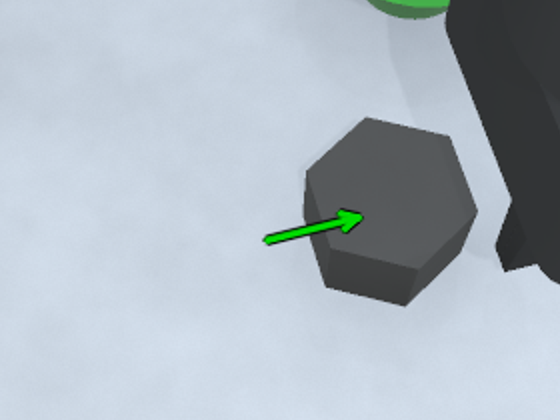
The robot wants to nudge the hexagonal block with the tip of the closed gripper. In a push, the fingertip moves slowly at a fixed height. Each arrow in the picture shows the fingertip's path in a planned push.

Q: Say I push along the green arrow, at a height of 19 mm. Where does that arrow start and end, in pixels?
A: From (267, 240) to (358, 217)

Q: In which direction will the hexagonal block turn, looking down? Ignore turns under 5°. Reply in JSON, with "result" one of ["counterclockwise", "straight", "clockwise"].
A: {"result": "straight"}
